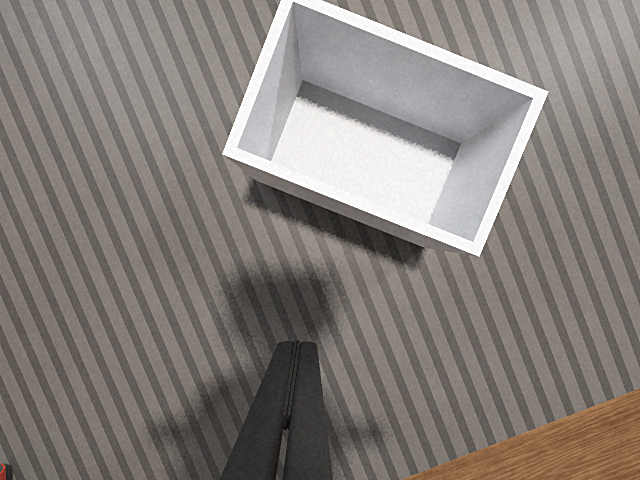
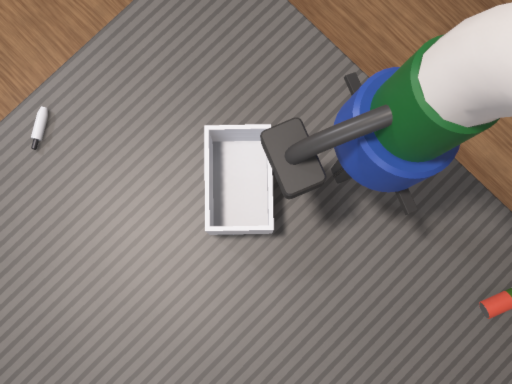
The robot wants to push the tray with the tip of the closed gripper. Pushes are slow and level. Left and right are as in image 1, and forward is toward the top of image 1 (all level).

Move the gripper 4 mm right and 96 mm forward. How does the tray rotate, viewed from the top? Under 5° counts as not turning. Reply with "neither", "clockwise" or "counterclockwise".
clockwise

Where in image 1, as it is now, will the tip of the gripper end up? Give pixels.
(307, 118)

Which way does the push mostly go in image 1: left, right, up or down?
up

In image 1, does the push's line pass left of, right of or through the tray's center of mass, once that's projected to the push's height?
Left of it

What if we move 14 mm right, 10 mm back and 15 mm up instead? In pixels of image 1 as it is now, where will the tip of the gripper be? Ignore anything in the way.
(331, 389)

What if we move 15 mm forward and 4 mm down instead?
(298, 308)
